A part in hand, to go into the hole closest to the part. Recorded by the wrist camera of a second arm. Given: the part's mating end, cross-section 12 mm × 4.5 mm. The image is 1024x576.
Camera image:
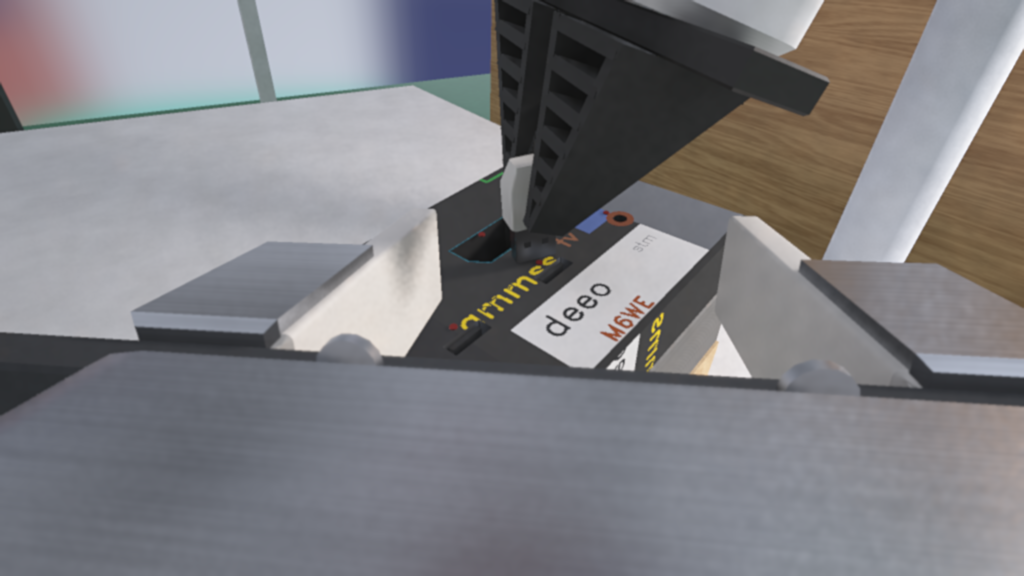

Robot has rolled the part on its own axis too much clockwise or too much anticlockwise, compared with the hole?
clockwise
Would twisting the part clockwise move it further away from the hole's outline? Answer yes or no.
Yes
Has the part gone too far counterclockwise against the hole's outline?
No
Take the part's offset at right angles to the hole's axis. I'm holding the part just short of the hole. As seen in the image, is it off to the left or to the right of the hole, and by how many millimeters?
To the left, 6 mm
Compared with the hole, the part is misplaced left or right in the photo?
Left
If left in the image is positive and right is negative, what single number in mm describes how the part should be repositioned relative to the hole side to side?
-6 mm
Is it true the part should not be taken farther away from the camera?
Yes
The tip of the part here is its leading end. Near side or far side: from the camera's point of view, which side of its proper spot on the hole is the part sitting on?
Far side
